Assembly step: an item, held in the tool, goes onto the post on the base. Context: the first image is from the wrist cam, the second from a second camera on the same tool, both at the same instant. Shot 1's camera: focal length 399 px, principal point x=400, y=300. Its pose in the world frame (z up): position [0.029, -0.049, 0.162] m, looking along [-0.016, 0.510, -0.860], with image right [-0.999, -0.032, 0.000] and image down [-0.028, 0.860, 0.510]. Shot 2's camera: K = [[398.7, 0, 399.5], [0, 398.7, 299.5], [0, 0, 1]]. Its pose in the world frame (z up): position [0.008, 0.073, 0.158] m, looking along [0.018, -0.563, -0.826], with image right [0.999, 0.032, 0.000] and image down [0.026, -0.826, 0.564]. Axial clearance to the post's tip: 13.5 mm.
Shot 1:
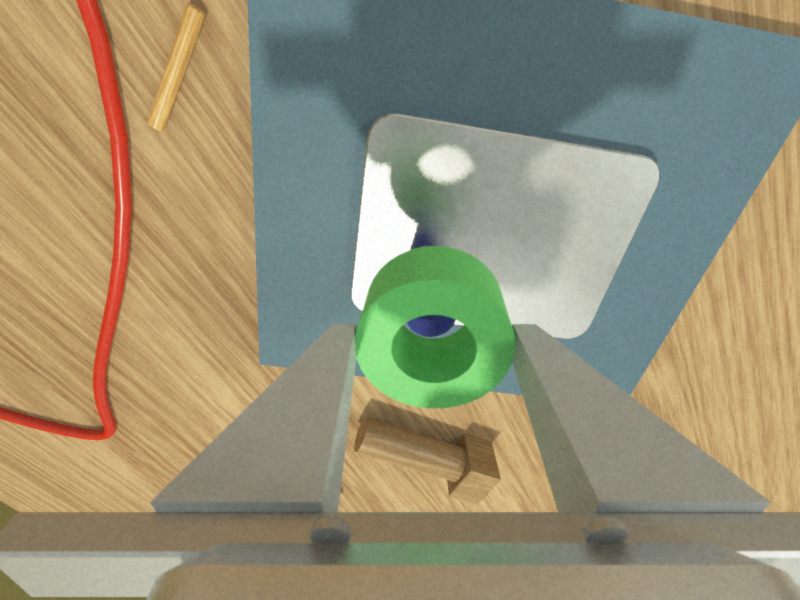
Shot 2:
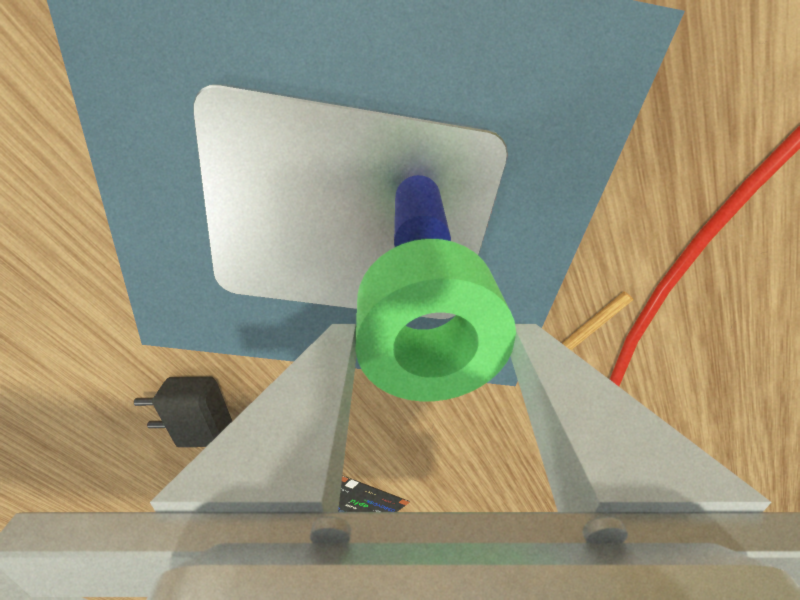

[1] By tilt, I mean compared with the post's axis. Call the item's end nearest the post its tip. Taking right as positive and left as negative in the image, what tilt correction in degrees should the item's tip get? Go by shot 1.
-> -4°
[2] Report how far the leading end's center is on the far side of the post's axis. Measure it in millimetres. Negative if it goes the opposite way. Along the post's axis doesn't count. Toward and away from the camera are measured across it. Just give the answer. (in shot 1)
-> -11.3
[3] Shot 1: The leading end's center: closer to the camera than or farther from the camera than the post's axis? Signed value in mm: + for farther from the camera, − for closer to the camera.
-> -11.3
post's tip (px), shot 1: x=431, y=316
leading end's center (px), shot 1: x=433, y=308
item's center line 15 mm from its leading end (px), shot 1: x=433, y=339
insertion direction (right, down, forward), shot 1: [0.00, -0.51, 0.86]
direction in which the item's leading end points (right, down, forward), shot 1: [0.07, -0.50, 0.86]
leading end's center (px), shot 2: x=426, y=300
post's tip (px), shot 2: x=422, y=242
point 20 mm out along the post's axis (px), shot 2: x=426, y=278
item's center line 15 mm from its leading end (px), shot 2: x=433, y=335
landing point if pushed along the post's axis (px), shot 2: x=423, y=276
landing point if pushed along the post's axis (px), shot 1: x=430, y=285
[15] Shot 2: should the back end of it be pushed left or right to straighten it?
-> left
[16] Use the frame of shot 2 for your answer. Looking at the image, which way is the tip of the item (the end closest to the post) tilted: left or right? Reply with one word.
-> left
